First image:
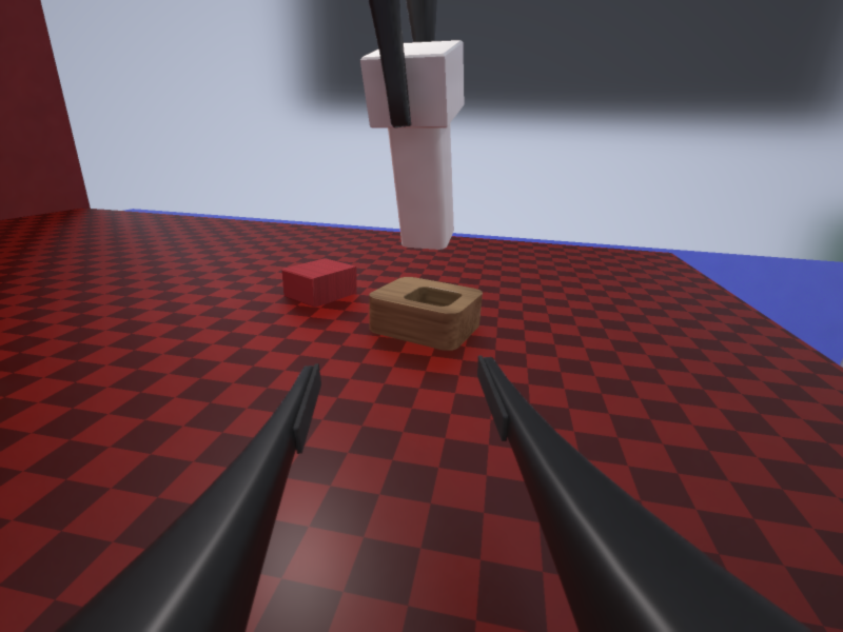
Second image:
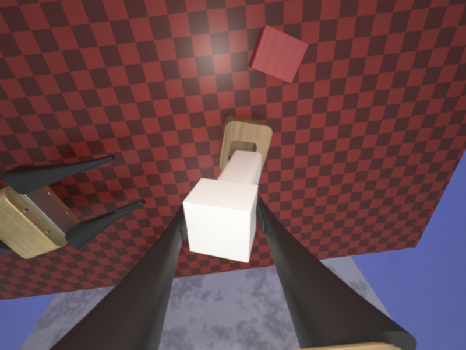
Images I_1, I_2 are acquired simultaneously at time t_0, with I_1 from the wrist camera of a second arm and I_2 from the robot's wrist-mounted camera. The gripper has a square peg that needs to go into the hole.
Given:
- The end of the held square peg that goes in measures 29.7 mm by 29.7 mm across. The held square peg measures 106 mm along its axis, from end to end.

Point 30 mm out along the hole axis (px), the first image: (435, 252)
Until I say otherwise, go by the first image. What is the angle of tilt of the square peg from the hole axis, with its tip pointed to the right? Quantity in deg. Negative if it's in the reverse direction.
6.1
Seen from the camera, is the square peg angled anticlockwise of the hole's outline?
Yes
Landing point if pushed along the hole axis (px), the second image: (243, 149)
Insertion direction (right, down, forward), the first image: [-0.04, 0.93, 0.37]
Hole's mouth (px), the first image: (433, 295)
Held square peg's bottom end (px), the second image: (247, 164)
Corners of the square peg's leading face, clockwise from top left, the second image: (233, 150), (262, 152), (260, 178), (233, 175)
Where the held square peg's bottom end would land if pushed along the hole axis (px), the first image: (425, 294)
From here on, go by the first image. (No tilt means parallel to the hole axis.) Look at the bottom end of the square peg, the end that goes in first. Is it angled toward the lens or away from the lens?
away
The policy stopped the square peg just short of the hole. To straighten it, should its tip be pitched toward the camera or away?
Its tip should be pitched toward the camera.
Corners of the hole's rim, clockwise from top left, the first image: (400, 298), (422, 285), (464, 293), (446, 307)
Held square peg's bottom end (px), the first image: (428, 236)
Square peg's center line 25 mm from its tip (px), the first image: (425, 200)
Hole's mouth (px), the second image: (242, 154)
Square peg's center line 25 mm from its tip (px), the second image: (242, 175)
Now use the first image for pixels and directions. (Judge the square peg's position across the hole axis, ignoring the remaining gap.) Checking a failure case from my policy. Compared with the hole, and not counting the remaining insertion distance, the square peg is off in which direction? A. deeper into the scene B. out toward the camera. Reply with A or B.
A
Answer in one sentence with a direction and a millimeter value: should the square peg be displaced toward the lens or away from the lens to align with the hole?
It should be displaced 2 mm toward the lens.
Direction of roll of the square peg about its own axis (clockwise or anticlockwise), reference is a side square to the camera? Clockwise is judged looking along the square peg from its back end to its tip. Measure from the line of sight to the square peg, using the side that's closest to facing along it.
Clockwise
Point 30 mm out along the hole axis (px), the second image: (245, 165)
